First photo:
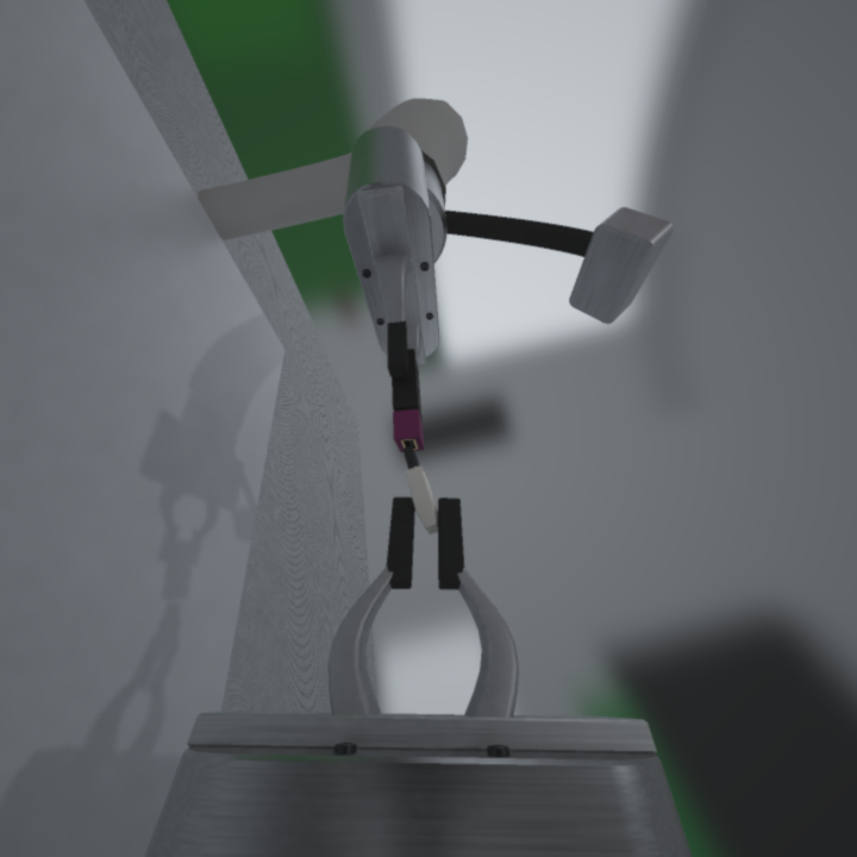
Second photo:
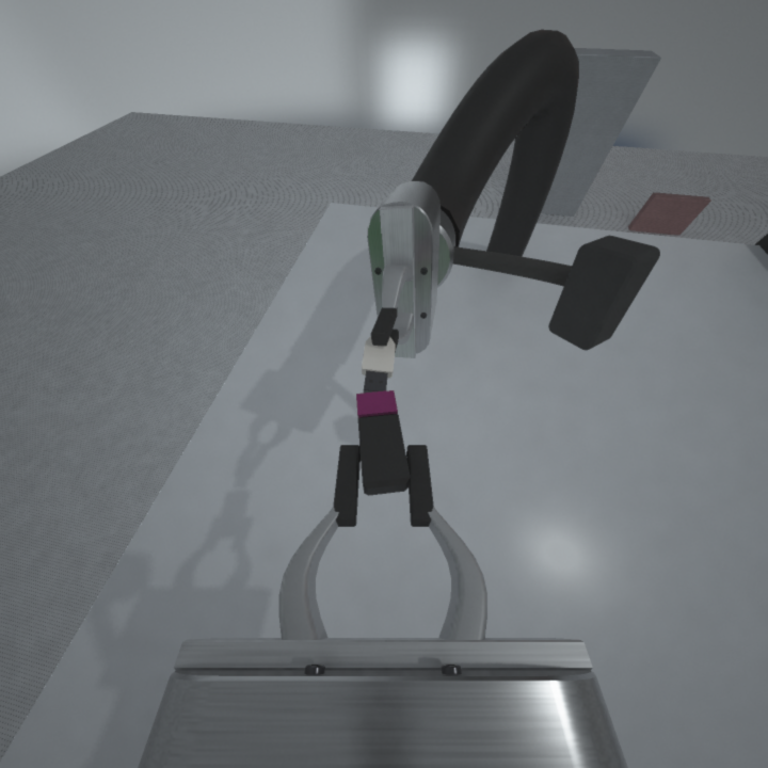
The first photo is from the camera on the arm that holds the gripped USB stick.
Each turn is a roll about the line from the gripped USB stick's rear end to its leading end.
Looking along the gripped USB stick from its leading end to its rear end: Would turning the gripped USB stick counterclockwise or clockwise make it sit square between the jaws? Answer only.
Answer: Counterclockwise
